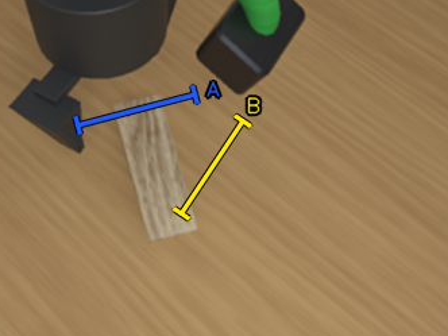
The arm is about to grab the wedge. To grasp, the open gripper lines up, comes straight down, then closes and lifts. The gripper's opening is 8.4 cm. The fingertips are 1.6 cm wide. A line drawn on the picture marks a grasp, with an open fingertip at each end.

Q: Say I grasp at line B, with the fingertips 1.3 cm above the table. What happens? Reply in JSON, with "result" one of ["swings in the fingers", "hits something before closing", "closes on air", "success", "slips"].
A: {"result": "closes on air"}
